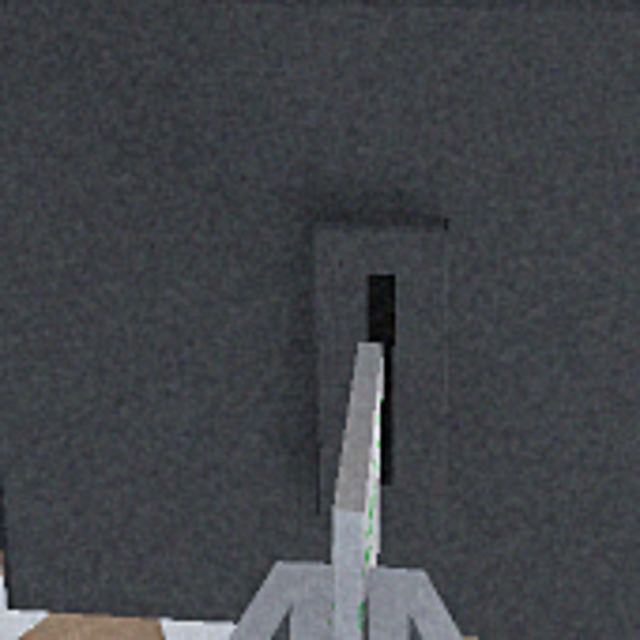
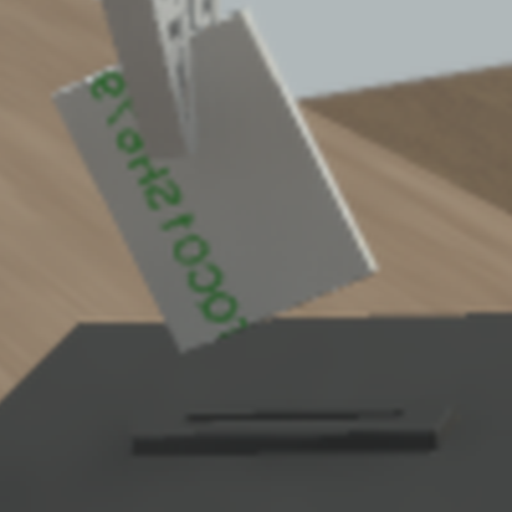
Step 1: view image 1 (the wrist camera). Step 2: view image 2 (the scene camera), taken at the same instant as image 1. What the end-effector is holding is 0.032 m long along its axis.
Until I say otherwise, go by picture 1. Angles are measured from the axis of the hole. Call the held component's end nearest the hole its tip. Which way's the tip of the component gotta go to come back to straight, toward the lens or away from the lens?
Toward
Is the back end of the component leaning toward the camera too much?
Yes
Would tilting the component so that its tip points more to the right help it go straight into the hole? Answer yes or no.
no
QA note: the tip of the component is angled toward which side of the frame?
Right
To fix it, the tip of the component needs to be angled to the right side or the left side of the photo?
It needs to be angled to the left side.
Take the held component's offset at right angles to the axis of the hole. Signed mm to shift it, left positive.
-1.1 mm
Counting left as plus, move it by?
-1.1 mm
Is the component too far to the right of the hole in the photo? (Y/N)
N
